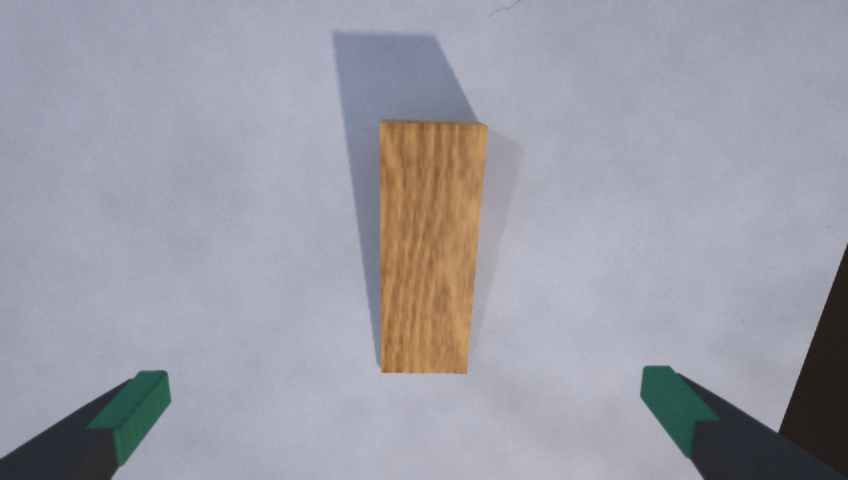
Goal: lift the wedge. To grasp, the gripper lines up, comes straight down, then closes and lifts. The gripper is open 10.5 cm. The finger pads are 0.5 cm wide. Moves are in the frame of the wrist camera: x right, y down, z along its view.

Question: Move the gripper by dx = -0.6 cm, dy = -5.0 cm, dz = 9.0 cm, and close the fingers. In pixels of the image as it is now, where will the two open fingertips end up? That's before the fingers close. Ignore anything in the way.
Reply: (261, 194) and (535, 193)

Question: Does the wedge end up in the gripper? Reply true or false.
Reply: true
